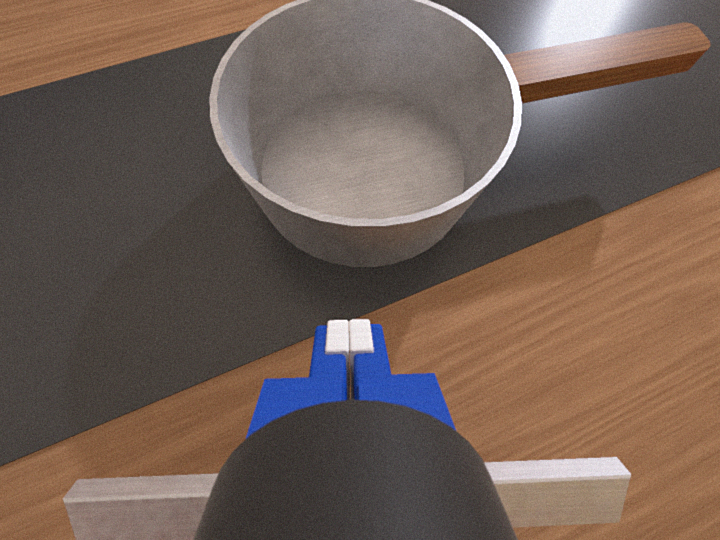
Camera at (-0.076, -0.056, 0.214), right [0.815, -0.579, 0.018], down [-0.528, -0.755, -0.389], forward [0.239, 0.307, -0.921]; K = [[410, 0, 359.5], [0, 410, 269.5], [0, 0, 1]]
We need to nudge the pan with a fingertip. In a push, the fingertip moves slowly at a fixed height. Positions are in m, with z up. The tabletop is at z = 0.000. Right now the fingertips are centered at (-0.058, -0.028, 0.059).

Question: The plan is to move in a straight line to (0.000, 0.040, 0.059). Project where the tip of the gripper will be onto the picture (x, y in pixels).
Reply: (367, 157)

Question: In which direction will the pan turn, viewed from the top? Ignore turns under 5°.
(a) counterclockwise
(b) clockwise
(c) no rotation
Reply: c

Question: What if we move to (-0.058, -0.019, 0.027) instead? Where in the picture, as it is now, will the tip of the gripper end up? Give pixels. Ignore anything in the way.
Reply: (337, 347)

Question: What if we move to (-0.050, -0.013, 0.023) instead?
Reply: (344, 329)
